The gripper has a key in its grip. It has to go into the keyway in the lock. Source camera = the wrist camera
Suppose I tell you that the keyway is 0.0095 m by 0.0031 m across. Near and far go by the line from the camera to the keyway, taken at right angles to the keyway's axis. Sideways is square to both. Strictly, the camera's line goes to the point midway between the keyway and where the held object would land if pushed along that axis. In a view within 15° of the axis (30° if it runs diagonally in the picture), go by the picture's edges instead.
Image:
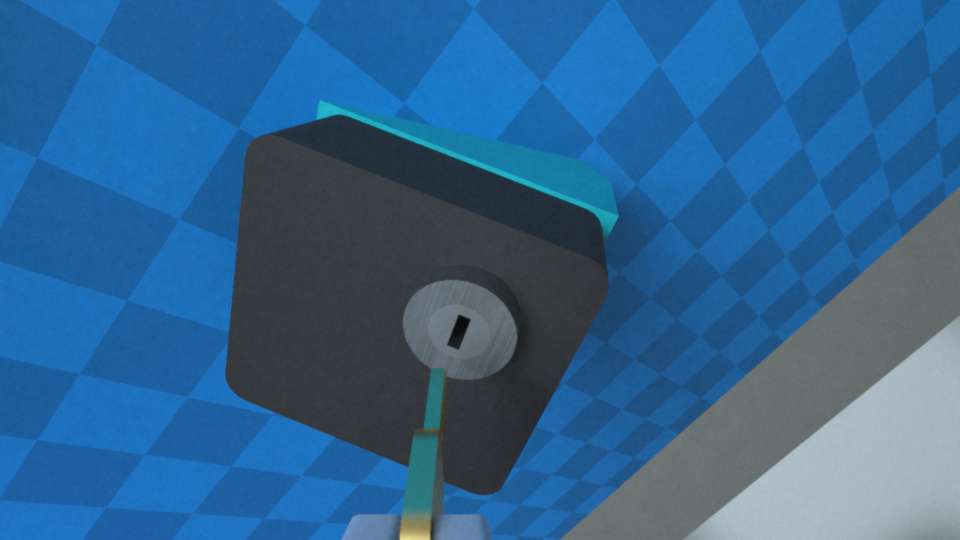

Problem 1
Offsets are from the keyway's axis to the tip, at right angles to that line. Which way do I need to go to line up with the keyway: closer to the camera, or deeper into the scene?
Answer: Deeper into the scene.
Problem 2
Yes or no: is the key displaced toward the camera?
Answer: Yes
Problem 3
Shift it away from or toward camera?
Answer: Away
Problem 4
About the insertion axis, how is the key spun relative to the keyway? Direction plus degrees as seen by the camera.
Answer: CCW 18°
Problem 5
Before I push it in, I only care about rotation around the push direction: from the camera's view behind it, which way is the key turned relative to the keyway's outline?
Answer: Counterclockwise
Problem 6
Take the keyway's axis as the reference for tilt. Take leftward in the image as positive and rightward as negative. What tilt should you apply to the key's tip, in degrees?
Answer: -12°
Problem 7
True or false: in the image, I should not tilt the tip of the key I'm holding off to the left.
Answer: True
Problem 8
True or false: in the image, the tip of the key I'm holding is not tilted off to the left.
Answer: False
